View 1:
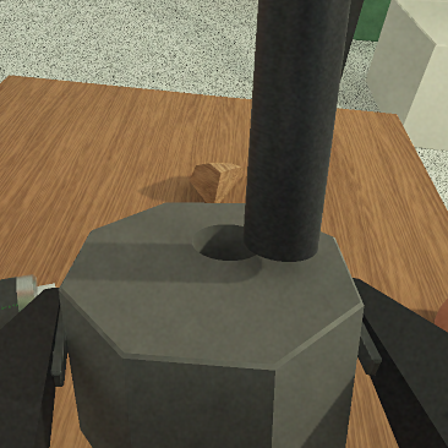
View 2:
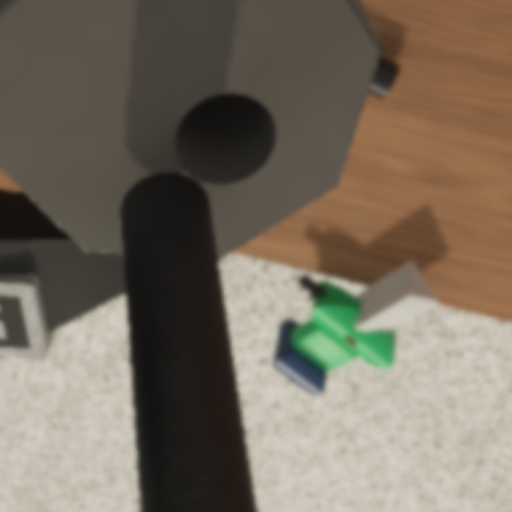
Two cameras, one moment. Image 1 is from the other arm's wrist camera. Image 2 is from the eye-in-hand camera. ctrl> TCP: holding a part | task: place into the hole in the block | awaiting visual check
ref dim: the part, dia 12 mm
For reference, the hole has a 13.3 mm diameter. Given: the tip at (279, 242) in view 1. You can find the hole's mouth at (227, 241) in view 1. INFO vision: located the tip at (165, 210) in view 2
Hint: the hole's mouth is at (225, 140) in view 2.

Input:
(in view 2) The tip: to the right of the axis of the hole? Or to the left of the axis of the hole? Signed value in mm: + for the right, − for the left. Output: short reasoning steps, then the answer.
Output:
Tip at (165, 210), hole at (225, 140)
Gap along the axis ≈ 4.1 mm
Pushed straight in, it lands at (163, 192)
Its miss has a component of 69.1 px to the left
Scale that way ≈ 7.59 px/mm
Offset = 69.1 / 7.59 = 9.1 mm
So: -9.1
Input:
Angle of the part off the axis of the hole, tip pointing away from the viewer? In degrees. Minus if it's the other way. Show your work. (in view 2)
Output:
Tip at (165, 210)
30 mm back along its center line: (183, 373)
If it were straight, that would be at (182, 365)
The difference has a component of 8.2 px away from the viewer
At about 6.35 px/mm, that's 8.2 / 6.35 = 1.3 mm
Its rear end leans asin(1.3 / 30) = 2° that way, so its tip points toward the viewer
So: -2
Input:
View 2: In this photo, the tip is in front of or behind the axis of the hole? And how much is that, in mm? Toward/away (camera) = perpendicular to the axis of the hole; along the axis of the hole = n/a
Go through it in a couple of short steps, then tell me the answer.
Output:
View 2: tip at (165, 210), hole at (225, 140)
View 1: tip at (279, 242), hole at (227, 241)
Let g be the gap along the axis, d the offset away from view 2's camera, and s the offset to the right in view 2
s ≈ -9.1 mm
In view 2 it looks 6.9 mm out along the axis: 0.53 g + 0.85 d + 0.05 s = 6.9
In view 1 it looks 0.1 mm out along the axis: 0.86 g + 0.15 d + 0.48 s = 0.1
Solving: g = 4.1 mm, d = 6.1 mm
So: 6.1 mm behind
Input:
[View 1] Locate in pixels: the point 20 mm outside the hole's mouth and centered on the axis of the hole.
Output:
(227, 139)
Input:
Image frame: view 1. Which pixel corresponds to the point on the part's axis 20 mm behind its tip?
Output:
(291, 126)
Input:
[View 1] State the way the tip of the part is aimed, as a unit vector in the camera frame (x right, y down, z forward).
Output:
[0.03, 0.93, 0.36]
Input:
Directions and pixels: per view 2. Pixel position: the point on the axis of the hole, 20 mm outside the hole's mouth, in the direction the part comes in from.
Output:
(243, 233)
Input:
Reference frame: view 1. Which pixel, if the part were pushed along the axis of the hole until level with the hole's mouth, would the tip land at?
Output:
(278, 263)
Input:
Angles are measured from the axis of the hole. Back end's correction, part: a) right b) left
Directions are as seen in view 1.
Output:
b
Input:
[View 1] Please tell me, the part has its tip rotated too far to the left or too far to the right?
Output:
Too far to the left.
